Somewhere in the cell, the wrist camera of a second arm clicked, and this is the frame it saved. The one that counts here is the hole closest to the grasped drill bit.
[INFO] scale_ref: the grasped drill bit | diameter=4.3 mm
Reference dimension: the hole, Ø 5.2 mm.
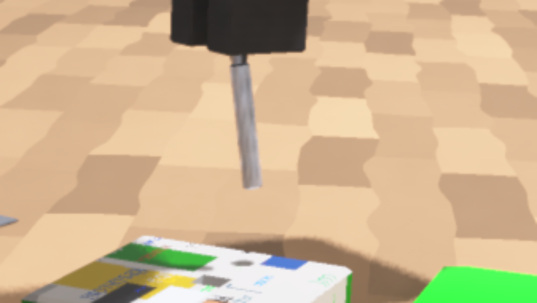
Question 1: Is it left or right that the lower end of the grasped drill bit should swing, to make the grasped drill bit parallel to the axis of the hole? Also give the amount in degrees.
8° left
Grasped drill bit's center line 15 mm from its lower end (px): [245, 116]
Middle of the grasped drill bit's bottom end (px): [252, 188]
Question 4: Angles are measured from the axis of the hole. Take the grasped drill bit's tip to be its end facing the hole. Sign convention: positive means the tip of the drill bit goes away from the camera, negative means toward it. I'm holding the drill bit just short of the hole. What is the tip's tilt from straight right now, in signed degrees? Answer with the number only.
-5
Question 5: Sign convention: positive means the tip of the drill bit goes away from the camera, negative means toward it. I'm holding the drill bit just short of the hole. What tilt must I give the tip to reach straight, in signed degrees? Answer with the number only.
5
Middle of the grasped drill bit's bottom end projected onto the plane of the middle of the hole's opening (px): [250, 267]
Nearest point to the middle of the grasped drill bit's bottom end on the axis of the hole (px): [243, 184]
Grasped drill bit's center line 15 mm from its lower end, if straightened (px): [255, 117]
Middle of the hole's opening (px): [241, 262]
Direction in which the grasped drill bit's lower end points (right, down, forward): [0.10, 0.96, 0.26]
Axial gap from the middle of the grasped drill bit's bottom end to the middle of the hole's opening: 17 mm
